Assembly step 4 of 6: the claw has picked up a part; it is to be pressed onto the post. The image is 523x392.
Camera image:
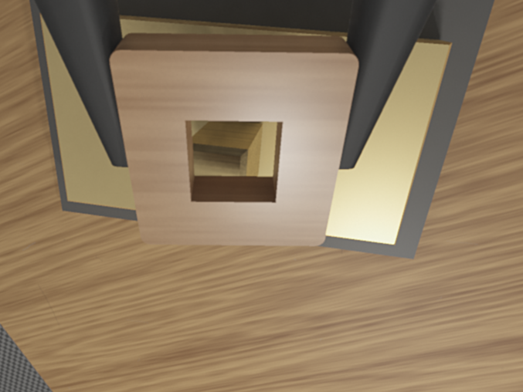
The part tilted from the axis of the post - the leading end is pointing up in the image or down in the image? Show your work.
Leading end at (234, 139)
10 mm back along its center line: (233, 157)
If it were straight, that would be at (226, 149)
The difference has a component of 8.3 px down in the image
At about 3.91 px/mm, that's 8.3 / 3.91 = 2.1 mm
Its tail end leans asin(2.1 / 10) = 12° that way, so its leading end points up in the image
Final answer: Up
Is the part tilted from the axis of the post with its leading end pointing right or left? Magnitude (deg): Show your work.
Leading end at (234, 139)
10 mm back along its center line: (233, 157)
If it were straight, that would be at (226, 149)
The difference has a component of 6.8 px right
At about 3.89 px/mm, that's 6.8 / 3.89 = 1.7 mm
Its tail end leans asin(1.7 / 10) = 10° that way, so its leading end points left
Final answer: Left, 10°
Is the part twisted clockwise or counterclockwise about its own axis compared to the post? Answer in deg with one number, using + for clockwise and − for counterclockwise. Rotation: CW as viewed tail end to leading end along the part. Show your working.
Across its leading end, its midline runs from (137, 138) to (330, 140)
Matched to the post, that would run from (136, 135) to (329, 143)
So it's rolled about 2° counterclockwise
Final answer: -2
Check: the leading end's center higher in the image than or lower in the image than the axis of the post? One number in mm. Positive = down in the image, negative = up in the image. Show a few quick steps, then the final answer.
Leading end at (234, 139), post at (214, 178)
Gap along the axis ≈ 19.0 mm
Pushed straight on, it lands at (245, 124)
Its miss has a component of 55.6 px up in the image
Scale that way ≈ 3.07 px/mm
Offset = 55.6 / 3.07 = 18.1 mm
Final answer: -18.1
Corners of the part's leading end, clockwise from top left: (120, 32), (348, 35), (317, 218), (149, 216)
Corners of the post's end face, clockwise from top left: (189, 150), (240, 156), (237, 204), (189, 198)
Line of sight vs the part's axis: 26°
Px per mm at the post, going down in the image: 2.9
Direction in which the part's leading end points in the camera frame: [0.00, -0.67, 0.75]
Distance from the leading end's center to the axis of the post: 20.9 mm
